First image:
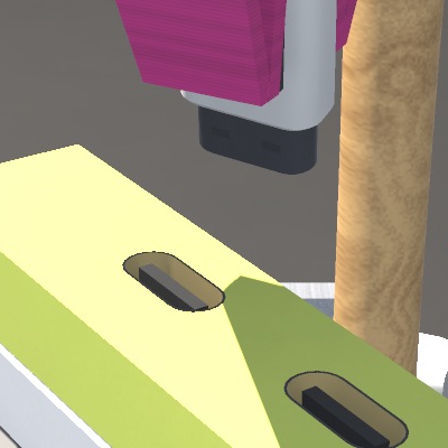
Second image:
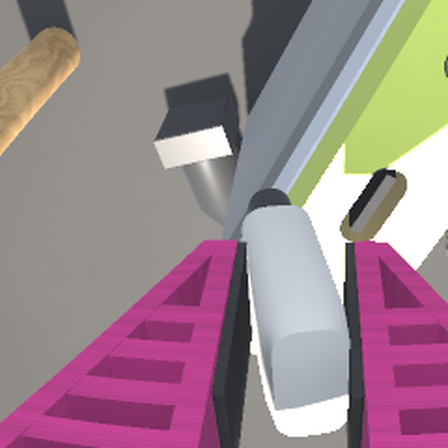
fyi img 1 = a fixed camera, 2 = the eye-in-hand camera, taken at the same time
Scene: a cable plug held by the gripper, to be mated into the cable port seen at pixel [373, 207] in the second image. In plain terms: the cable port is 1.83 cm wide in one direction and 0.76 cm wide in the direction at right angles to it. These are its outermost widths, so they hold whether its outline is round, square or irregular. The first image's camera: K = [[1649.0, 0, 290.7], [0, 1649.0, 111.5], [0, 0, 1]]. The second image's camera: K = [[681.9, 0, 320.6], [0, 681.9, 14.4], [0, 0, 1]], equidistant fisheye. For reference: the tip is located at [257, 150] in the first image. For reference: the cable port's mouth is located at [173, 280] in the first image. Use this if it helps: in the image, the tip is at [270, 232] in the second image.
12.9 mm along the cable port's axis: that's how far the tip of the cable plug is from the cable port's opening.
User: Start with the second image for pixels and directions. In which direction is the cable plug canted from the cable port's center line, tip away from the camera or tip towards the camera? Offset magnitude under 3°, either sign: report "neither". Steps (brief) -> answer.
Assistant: If it were straight, the cable plug would be seen about 36° from end-on
It's seen about 32° from end-on
Its back end leans 36 - 32 = 4° towards the camera, so its tip points away from the camera
Final answer: Away
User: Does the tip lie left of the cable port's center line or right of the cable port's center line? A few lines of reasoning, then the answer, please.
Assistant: Tip at [270, 232], cable port at [373, 207]
Gap along the axis ≈ 12.9 mm
Pushed straight in, it lands at [274, 193]
Its miss has a component of 98.5 px left
Scale that way ≈ 5.31 px/mm
Offset = 98.5 / 5.31 = 18.5 mm
Final answer: Left
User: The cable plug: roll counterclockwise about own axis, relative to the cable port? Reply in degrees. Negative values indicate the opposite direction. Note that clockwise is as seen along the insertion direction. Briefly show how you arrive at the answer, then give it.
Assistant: Across its tip, its midline runs from [249, 234] to [291, 230]
Matched to the cable port, that would run from [251, 226] to [288, 239]
So it's rolled about 28° counterclockwise
Final answer: 28
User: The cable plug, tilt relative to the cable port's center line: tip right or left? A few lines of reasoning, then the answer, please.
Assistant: Tip at [270, 232]
30 mm back along its center line: [300, 345]
If it were straight, that would be at [257, 358]
The difference has a component of 43.6 px right
At about 7.43 px/mm, that's 43.6 / 7.43 = 5.9 mm
Its back end leans asin(5.9 / 30) = 11° that way, so its tip points left
Final answer: Left
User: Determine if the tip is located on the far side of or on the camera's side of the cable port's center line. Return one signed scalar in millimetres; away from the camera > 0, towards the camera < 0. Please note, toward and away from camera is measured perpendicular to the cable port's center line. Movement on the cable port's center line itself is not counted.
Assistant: -3.5
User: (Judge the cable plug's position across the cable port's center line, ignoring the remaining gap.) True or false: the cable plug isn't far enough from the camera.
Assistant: True
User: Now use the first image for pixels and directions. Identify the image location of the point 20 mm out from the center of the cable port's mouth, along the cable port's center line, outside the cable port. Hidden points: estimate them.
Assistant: [172, 146]
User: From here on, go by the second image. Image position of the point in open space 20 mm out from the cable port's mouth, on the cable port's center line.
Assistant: [381, 273]
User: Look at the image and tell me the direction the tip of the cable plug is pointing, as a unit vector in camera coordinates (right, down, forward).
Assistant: [-0.20, -0.23, 0.95]
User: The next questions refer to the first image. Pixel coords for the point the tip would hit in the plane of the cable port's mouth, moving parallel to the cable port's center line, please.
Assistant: [255, 232]
